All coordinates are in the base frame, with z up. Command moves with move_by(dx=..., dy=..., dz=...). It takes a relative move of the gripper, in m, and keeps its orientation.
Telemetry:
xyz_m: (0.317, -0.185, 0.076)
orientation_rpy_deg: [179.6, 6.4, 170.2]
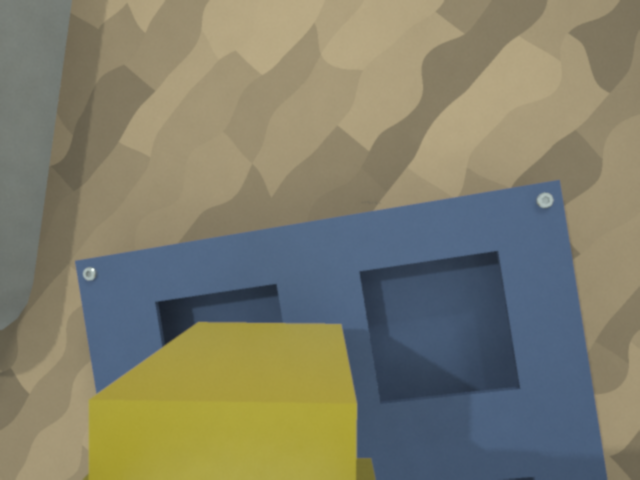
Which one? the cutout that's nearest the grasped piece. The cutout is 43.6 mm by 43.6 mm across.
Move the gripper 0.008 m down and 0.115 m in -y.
move_by(dx=0.000, dy=-0.115, dz=-0.008)
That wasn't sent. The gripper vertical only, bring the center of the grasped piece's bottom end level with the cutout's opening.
move_by(dx=0.000, dy=0.000, dz=-0.017)
